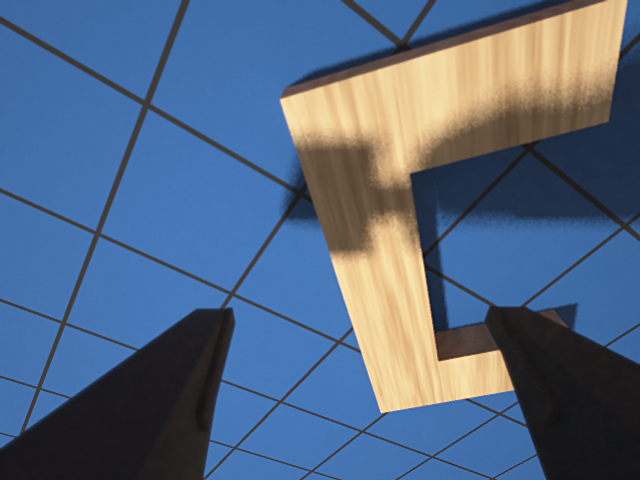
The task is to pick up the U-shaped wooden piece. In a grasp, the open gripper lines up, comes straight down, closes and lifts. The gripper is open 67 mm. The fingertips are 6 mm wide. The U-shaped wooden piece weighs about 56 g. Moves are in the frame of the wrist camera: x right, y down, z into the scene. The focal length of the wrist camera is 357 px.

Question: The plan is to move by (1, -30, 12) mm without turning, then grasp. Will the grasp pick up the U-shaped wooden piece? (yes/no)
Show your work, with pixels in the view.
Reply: Open fingertips: (245, 207) and (469, 206)
Their height above the table: 11 mm
Way in: clear.
The fingers overlap it by 3 mm from their tips.
Width at the pads: 30 mm
Once gripped, the pads press on it about 15° from head-on.
Weight: about 56 g
Center of mass: (429, 269), 37 mm horizontally from the middle of where it's gripped
The pads can hold that.
Answer: yes

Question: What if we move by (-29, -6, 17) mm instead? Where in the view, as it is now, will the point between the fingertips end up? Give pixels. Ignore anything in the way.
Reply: (261, 282)

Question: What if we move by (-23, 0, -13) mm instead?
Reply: (267, 326)
